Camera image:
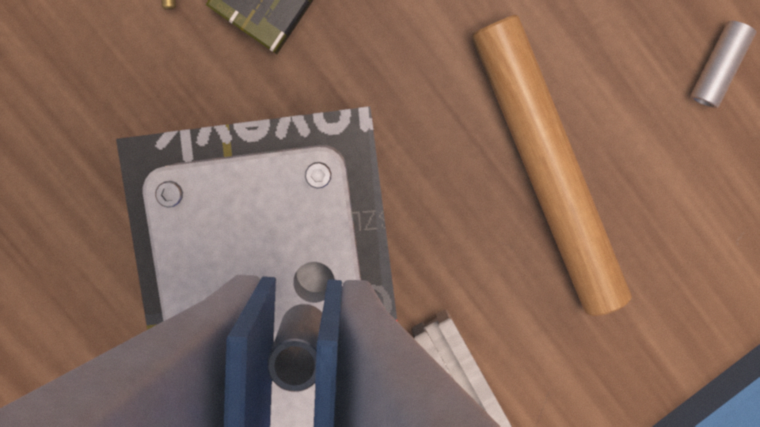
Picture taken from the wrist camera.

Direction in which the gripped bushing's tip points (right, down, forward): [-0.03, -0.12, 0.99]
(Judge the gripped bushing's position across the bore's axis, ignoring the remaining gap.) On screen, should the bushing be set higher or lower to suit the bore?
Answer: higher
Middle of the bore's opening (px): (314, 282)
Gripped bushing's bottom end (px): (304, 326)
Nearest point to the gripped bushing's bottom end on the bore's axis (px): (304, 323)
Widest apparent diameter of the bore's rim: 42 px
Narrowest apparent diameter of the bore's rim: 41 px
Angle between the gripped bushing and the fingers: 0°
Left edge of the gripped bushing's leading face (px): (280, 326)
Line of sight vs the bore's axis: 12°
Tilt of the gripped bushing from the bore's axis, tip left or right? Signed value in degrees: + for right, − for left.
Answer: 0
